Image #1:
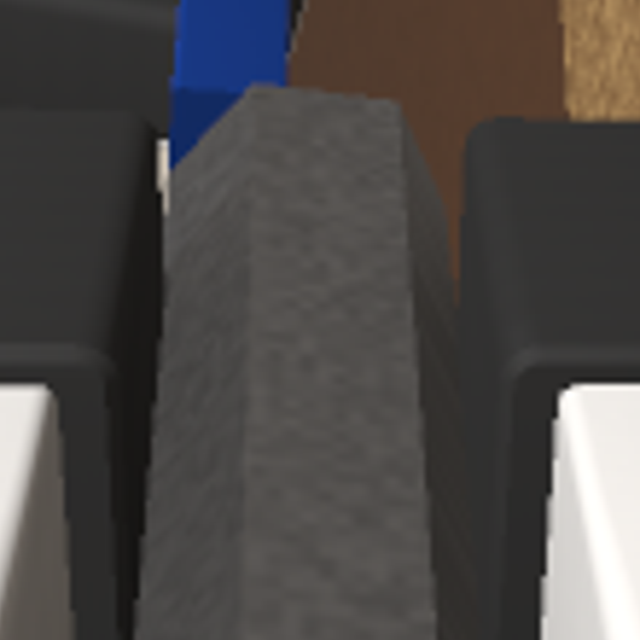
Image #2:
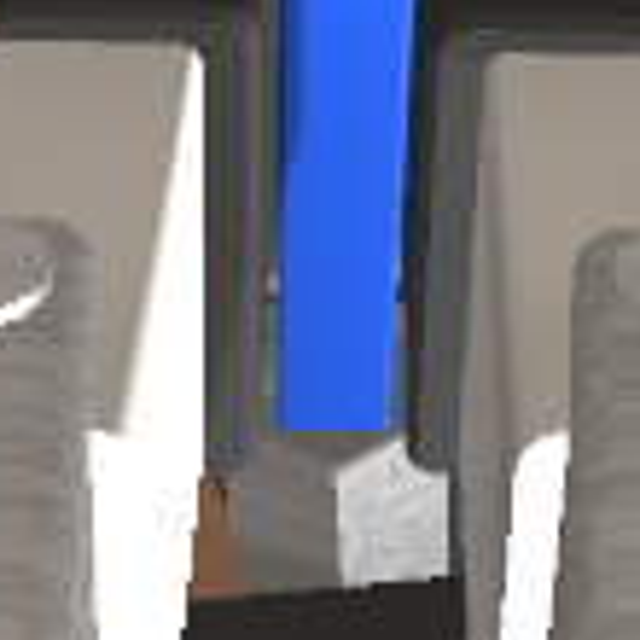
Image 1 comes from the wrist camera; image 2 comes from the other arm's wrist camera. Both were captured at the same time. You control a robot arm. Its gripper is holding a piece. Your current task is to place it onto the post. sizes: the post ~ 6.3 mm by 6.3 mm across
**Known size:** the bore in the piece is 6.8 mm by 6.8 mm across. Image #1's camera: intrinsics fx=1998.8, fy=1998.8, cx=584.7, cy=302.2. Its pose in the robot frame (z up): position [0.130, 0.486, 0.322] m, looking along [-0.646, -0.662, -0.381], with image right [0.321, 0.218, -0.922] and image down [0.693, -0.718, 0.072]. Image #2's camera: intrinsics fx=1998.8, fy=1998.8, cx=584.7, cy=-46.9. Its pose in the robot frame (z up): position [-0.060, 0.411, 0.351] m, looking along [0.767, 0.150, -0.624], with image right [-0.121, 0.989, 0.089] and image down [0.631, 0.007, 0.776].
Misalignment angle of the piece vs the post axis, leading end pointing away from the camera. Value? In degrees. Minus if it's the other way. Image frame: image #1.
4
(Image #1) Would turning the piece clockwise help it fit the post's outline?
Yes.
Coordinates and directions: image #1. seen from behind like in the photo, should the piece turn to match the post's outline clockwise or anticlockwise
clockwise
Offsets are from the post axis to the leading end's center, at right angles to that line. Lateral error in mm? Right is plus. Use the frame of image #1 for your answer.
4.5 mm
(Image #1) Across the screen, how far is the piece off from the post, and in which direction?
4.5 mm to the right
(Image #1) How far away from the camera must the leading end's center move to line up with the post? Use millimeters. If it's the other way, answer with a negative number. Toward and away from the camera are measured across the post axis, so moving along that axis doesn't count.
-0.5
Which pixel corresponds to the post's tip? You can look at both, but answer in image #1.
(227,136)
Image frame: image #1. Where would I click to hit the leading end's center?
(308,188)
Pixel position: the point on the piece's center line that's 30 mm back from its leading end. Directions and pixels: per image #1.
(313,598)
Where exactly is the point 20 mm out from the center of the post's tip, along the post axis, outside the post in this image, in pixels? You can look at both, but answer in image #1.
(215,395)
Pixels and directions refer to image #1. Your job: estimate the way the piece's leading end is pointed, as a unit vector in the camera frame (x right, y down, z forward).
[-0.11, -0.64, 0.76]
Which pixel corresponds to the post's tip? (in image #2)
(333,387)
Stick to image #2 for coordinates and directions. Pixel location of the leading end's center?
(330,368)
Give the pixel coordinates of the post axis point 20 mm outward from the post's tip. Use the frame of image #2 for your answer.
(327,597)
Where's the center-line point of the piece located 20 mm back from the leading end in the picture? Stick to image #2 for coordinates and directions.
(343,570)
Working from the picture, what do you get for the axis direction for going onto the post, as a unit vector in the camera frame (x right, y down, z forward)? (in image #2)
[0.10, -0.79, -0.60]
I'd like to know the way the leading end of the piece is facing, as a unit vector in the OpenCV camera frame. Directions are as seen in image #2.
[0.03, -0.79, -0.61]
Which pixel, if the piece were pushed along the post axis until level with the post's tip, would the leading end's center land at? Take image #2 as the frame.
(332,327)
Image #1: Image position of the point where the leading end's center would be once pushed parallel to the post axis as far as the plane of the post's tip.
(308,146)
